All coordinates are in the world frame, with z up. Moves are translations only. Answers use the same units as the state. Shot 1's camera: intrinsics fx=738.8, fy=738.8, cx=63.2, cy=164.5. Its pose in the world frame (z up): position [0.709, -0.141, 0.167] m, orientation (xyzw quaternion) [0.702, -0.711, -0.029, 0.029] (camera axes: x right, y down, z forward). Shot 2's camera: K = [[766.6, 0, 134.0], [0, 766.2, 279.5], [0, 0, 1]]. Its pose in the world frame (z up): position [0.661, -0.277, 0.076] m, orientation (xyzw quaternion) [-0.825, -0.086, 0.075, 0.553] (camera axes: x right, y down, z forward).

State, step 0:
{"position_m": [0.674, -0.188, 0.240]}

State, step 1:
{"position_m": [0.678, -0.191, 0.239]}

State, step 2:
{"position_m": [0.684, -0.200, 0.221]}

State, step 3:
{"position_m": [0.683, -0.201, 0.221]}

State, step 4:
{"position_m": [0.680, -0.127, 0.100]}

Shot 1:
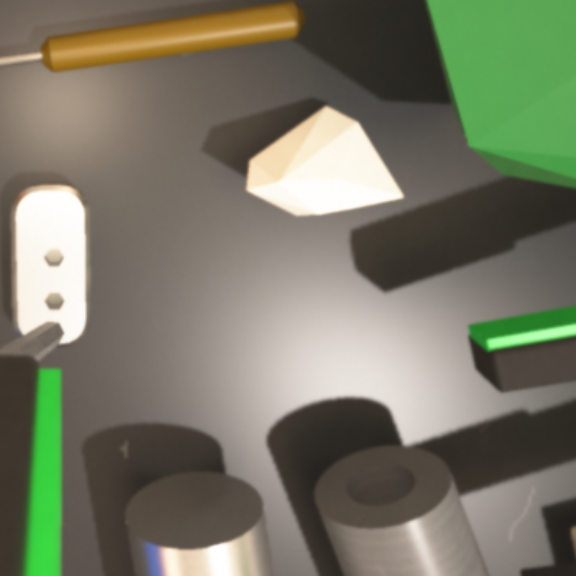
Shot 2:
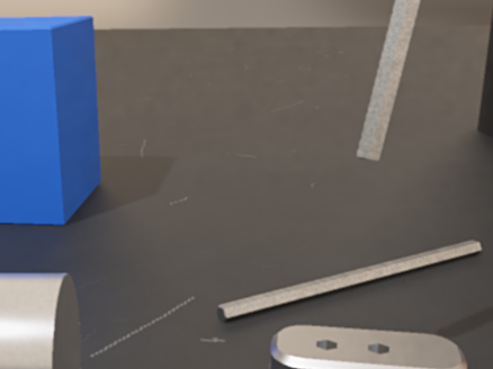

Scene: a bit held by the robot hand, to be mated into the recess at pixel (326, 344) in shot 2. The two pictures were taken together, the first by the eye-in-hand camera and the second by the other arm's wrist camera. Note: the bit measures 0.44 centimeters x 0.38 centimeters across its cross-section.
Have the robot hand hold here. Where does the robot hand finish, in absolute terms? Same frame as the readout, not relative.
[0.680, -0.127, 0.100]
